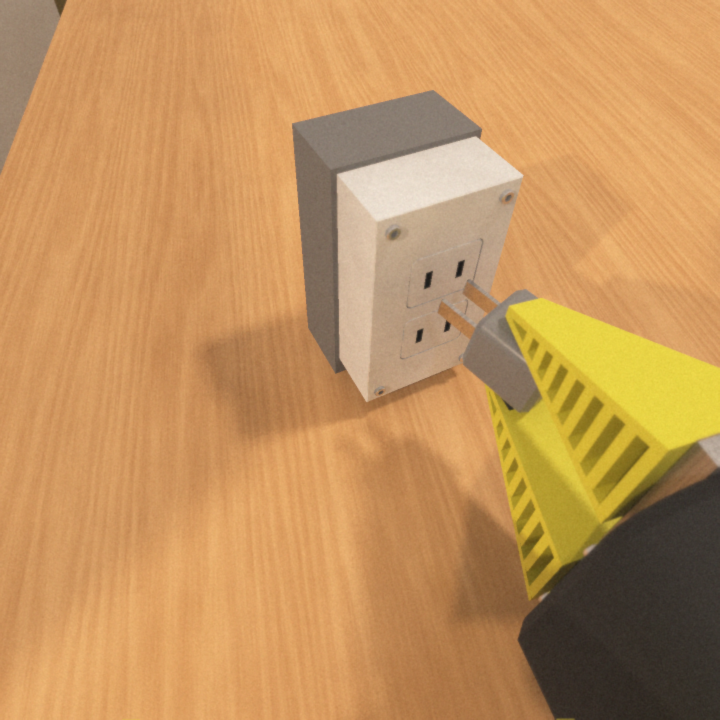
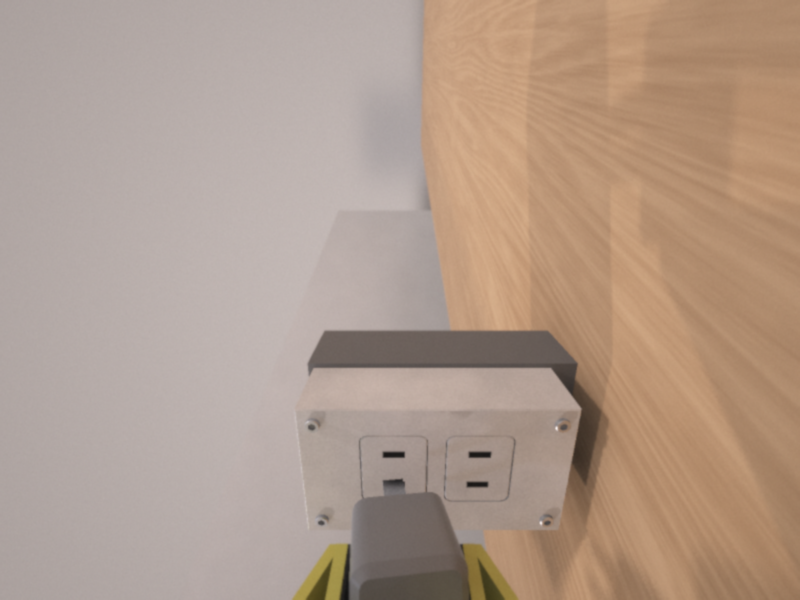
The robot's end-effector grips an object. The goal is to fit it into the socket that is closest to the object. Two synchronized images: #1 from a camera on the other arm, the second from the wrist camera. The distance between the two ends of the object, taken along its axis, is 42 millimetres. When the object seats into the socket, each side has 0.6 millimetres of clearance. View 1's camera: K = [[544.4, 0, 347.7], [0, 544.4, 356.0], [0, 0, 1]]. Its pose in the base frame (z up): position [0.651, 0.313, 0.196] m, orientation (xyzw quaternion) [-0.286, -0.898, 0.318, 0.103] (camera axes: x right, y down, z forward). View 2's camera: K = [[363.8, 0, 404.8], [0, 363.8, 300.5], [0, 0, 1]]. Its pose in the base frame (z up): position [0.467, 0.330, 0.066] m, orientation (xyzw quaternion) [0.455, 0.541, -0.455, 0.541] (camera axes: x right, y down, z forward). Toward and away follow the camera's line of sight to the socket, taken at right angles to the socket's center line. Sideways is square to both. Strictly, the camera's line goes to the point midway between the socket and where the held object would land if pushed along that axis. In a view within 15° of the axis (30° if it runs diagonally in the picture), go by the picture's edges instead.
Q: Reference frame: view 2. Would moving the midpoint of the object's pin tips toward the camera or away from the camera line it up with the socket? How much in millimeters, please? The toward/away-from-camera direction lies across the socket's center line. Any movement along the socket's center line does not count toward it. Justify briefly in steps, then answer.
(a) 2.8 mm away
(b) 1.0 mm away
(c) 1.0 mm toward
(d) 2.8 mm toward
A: View 2: tip at (393, 501), socket at (393, 469)
View 1: tip at (452, 295), socket at (444, 274)
Let g be the gap along the axis, d the offset away from view 2's camera, and s the offset to the right in view 2
s ≈ 0.1 mm
In view 2 it looks 8.8 mm out along the axis: 0.7 g + 0.72 d = 8.8
In view 1 it looks 7.0 mm out along the axis: 0.82 g - 0.36 d + 0.45 s = 7.0
Solving: g = 9.7 mm, d = 2.8 mm
Answer: d

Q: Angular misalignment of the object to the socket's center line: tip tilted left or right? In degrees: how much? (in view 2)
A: Left, 6°

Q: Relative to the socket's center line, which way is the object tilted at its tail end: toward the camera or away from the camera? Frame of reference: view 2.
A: Toward
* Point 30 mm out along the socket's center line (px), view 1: (496, 334)
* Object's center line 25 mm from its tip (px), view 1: (512, 343)
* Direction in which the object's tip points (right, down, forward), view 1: [-0.68, -0.64, 0.36]
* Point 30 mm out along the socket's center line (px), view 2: (390, 559)
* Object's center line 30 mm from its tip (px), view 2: (404, 576)
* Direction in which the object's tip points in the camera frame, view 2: [-0.12, -0.03, 0.99]
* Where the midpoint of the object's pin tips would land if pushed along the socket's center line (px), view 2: (393, 476)
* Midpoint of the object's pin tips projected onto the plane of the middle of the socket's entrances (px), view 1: (437, 277)

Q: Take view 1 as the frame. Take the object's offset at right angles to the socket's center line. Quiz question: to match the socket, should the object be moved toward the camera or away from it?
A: Away from it

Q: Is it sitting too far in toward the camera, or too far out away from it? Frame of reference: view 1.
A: Too far in toward the camera
